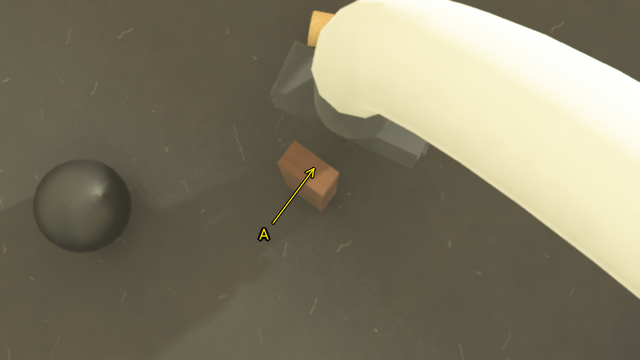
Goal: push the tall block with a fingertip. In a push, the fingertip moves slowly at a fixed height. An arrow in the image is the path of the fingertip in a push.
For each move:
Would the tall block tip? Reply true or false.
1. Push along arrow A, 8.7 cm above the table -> true
